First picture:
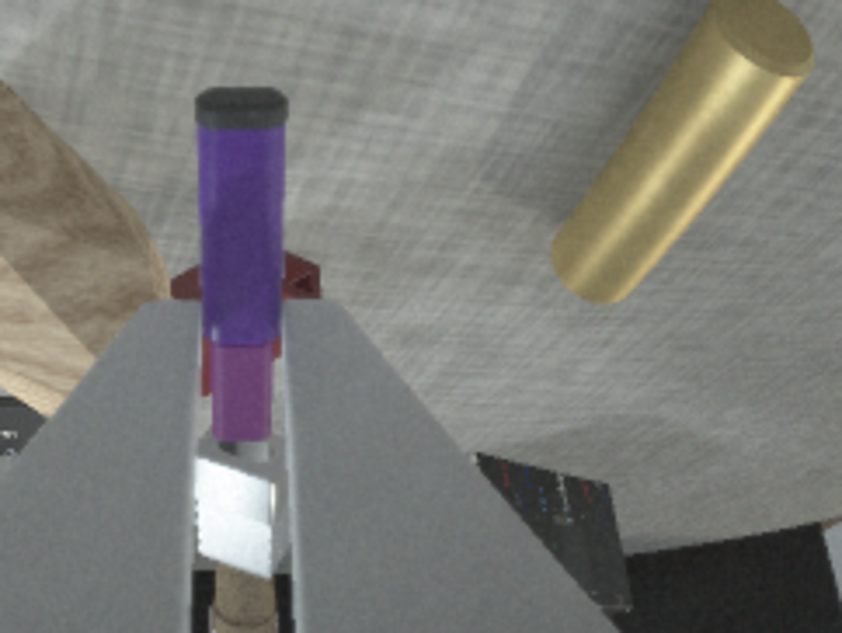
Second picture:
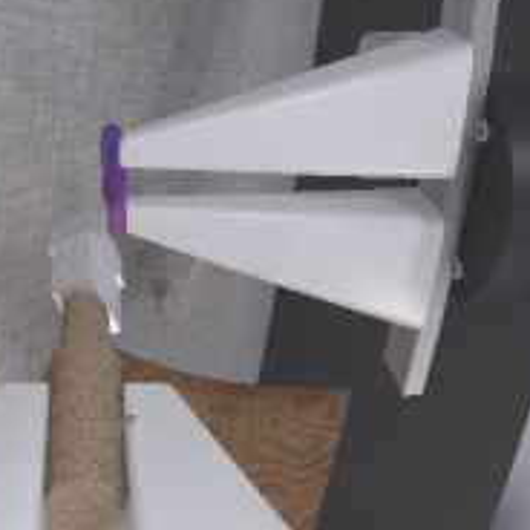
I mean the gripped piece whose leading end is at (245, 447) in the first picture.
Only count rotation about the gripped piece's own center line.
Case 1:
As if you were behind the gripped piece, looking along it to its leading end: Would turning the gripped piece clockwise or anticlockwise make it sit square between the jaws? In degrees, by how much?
Clockwise, 27°
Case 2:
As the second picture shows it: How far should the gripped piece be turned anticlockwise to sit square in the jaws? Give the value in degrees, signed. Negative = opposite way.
-27
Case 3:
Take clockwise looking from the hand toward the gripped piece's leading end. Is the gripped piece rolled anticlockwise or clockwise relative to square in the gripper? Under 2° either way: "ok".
Anticlockwise
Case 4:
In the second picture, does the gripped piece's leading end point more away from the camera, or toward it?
Away
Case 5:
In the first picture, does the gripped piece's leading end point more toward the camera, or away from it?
Toward
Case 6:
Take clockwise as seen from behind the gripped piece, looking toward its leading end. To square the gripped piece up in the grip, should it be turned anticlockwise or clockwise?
Clockwise
